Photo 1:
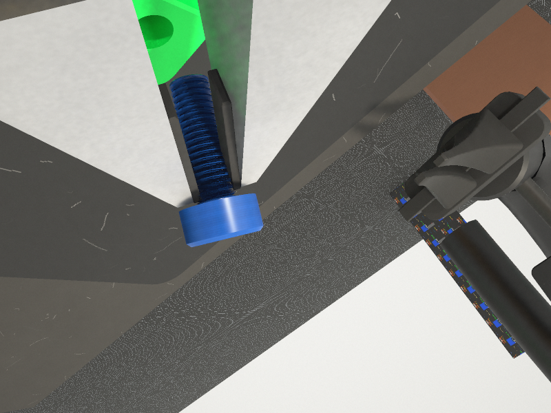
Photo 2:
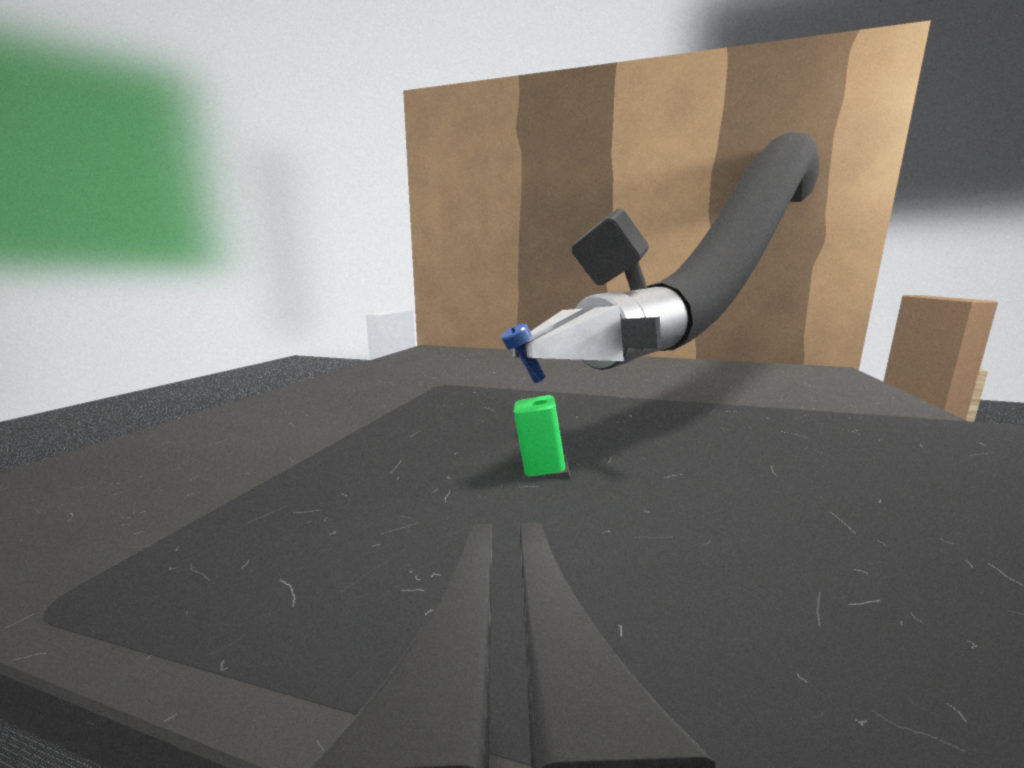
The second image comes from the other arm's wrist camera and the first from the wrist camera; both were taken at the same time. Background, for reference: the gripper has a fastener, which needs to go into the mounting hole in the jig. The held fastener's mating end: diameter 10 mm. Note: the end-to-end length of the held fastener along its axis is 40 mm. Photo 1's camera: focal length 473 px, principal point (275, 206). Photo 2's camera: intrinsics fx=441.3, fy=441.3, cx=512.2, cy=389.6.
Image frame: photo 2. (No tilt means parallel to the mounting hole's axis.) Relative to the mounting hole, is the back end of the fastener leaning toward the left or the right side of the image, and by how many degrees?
Toward the left side, 18 degrees

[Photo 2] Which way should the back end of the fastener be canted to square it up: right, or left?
It should be canted right.

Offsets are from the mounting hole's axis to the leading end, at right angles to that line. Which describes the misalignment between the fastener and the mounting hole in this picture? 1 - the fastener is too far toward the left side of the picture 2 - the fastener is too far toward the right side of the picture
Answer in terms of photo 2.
2

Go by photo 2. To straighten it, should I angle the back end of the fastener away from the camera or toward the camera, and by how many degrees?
Away from the camera, 9 degrees

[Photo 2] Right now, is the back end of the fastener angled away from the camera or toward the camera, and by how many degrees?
Toward the camera, 9 degrees

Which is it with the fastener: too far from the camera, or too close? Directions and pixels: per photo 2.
Too close to the camera, 3.6 mm.

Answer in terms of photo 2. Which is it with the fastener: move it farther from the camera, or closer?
Move it farther from the camera, 3.6 mm.
